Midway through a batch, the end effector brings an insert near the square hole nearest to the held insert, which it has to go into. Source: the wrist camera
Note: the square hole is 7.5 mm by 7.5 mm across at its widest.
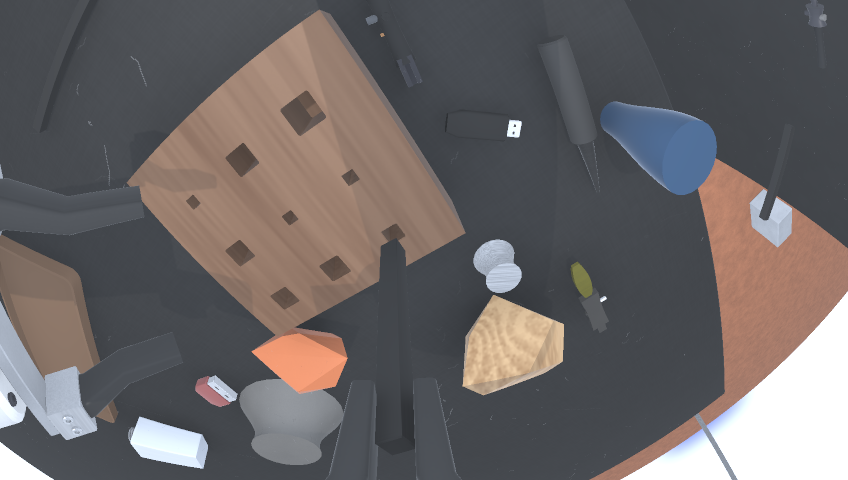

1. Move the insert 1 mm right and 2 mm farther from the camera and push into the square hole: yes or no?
No. Tilt the insert's rear end 3 deg right, pivoting on its leading end. Then make that move, and push it straight in.
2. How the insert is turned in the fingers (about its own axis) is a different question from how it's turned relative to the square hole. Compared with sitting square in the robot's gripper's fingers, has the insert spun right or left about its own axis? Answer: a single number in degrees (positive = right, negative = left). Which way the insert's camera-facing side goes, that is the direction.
-28
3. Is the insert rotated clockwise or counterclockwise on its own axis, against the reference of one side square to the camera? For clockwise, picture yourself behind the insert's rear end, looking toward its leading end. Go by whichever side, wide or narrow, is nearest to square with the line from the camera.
Counterclockwise
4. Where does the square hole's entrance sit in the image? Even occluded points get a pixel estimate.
x=393, y=234
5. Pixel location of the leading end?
x=393, y=248
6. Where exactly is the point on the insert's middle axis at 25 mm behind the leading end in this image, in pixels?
x=393, y=288
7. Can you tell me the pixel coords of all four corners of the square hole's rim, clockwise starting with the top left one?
x=381, y=232, x=396, y=223, x=405, y=236, x=390, y=245
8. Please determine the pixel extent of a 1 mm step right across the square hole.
2.4
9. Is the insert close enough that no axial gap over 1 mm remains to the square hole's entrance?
No
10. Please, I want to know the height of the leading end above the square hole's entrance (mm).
14
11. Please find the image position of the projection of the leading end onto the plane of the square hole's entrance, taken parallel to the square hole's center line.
x=391, y=230
